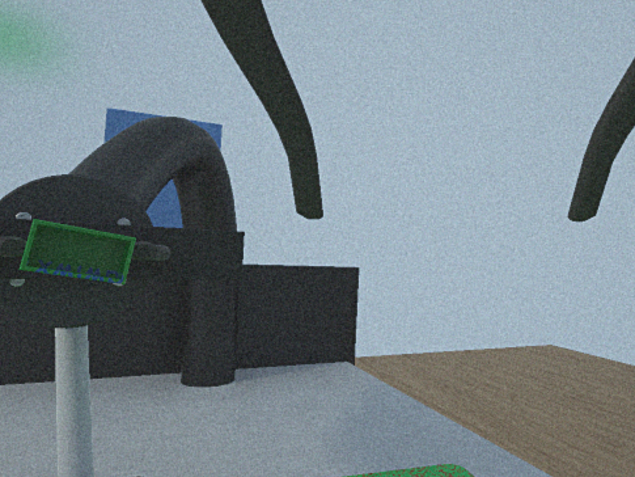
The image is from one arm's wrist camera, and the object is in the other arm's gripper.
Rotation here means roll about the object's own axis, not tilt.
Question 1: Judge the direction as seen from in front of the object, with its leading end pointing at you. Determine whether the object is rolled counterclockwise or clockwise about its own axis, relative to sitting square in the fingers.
Clockwise
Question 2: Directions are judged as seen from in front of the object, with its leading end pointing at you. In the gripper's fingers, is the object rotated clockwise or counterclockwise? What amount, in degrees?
9 deg clockwise
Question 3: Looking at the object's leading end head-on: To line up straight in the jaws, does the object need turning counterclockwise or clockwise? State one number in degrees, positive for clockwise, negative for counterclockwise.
-9
